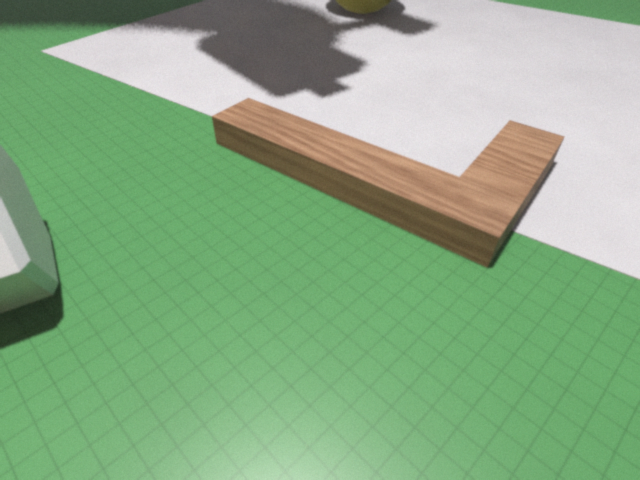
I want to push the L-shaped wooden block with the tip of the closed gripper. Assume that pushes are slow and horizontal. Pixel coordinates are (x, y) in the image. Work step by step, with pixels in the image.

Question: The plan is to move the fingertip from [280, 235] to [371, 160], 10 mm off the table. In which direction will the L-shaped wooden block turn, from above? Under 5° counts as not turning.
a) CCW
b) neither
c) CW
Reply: Center of mass: [395, 168]
Looking along the push, its line passes 11 mm left of the center of mass.
Pushing on the left turns it clockwise.
Answer: c
